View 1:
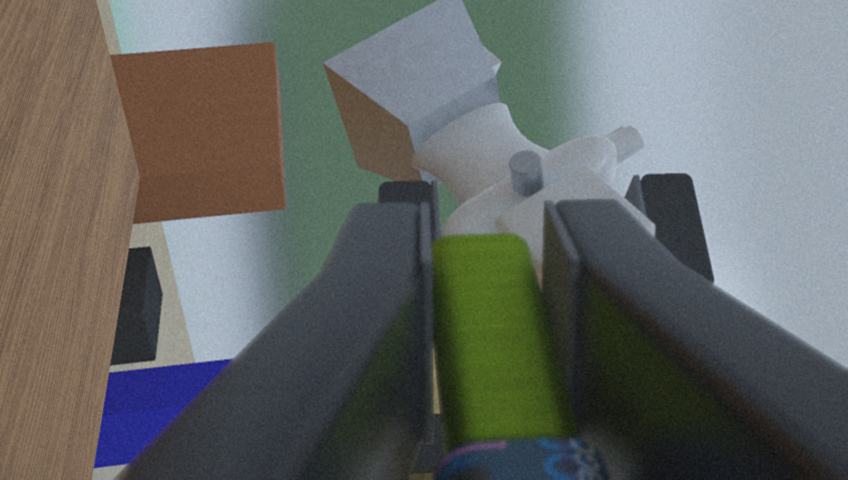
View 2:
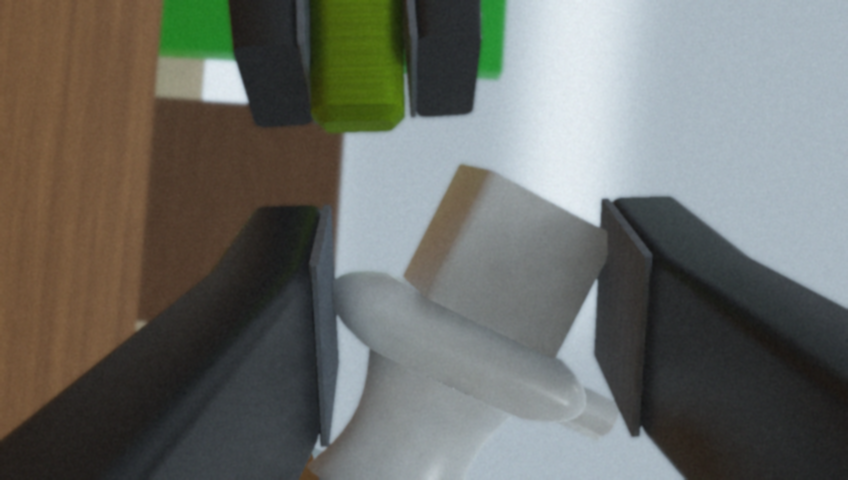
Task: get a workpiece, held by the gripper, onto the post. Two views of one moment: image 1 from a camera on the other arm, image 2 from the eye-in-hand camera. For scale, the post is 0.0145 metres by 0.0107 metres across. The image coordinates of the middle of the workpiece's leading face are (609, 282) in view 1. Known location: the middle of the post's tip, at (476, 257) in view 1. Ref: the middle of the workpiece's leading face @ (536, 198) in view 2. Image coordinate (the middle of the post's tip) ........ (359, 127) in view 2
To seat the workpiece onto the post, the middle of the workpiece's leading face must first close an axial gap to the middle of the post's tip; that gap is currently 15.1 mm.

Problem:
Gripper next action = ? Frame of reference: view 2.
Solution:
Swing the workpiece's rear end 29 degrees right and 10 degrees closer to the camera, pivoting on its leading end. Roll it 15 degrees counterclockwise, as seen from its rear end. Move the workpiece 25 mm left and 16 mm farther from the camera. Then push it straight on.
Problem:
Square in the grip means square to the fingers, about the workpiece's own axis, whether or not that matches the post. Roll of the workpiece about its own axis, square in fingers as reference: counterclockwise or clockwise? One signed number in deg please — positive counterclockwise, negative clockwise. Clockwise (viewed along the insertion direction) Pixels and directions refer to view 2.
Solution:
-12
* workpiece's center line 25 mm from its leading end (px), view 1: (521, 196)
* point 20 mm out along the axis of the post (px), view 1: (463, 186)
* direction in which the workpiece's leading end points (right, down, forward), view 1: [0.52, 0.61, -0.60]
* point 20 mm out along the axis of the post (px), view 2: (361, 255)
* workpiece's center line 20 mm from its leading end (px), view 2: (469, 329)
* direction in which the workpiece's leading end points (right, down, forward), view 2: [0.45, -0.89, -0.03]
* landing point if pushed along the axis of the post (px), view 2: (531, 90)
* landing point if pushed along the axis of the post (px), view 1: (630, 340)
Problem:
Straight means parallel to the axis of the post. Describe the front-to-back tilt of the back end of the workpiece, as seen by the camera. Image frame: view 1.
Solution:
Leaning toward the camera
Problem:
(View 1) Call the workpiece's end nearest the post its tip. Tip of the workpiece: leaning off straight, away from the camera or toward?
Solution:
Away
